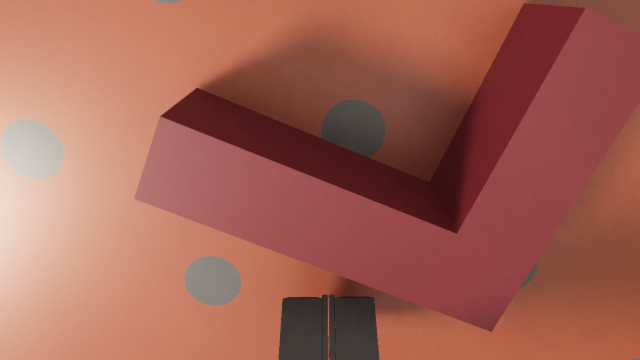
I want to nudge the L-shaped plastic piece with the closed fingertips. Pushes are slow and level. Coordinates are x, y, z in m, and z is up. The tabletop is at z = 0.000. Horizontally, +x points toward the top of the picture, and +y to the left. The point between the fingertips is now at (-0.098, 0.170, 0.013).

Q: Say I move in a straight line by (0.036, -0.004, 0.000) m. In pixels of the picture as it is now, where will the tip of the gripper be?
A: (348, 181)

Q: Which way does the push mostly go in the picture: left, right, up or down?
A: up

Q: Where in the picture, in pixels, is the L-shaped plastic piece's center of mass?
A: (405, 176)

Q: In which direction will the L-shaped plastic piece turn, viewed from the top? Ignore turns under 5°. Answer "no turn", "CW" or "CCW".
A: CW

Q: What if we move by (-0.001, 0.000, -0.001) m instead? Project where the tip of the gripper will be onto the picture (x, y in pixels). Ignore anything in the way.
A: (328, 324)
